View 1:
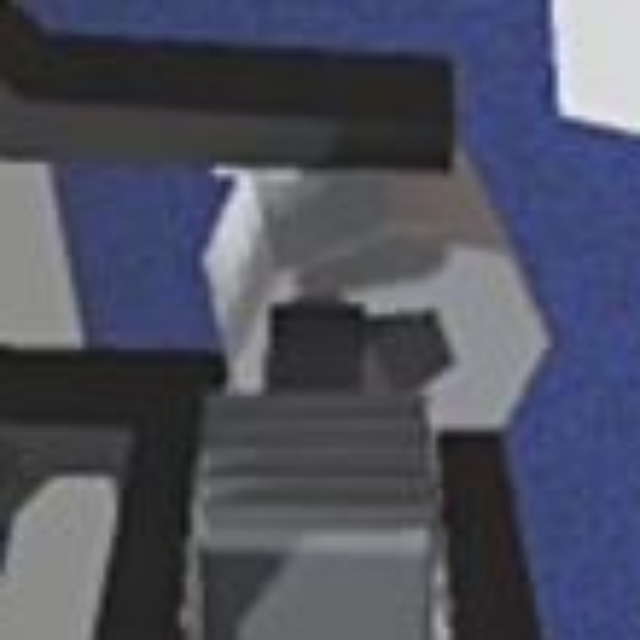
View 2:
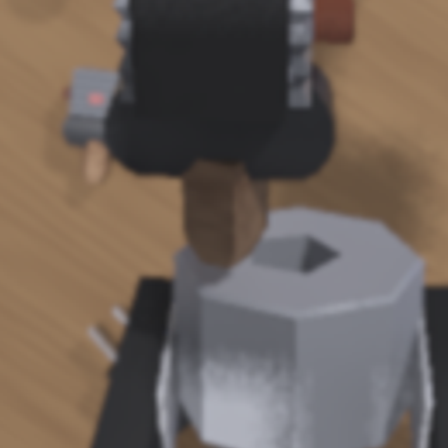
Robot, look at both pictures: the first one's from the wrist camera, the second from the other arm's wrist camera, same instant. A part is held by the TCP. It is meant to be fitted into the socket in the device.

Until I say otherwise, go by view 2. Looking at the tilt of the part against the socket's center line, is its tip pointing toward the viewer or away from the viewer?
away

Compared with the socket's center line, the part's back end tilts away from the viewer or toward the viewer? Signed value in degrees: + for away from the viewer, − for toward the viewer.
-10

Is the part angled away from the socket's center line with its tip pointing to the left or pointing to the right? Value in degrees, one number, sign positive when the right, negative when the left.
1

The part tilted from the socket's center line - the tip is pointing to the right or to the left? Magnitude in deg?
1° right

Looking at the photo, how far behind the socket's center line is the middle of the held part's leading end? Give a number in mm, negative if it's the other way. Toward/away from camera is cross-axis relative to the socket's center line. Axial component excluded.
-8.4

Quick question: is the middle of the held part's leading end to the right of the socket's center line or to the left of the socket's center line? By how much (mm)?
8.6 mm left

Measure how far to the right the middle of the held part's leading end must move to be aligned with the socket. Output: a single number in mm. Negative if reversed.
8.6

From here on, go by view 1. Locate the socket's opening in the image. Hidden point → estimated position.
(398, 354)

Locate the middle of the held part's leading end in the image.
(317, 316)

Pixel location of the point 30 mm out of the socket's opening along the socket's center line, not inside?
(470, 555)

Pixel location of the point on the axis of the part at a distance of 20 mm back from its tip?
(317, 448)

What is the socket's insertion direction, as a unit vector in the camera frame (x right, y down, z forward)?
[-0.19, -0.43, 0.88]

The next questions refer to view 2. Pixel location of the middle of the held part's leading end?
(224, 254)

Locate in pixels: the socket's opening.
(293, 253)

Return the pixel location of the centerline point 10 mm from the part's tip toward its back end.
(222, 184)

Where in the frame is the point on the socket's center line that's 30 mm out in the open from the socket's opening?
(299, 26)

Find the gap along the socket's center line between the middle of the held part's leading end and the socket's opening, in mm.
3.5

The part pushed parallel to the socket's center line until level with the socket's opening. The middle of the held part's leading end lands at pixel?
(224, 280)

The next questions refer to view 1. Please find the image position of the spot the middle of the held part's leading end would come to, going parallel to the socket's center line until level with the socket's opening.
(311, 295)
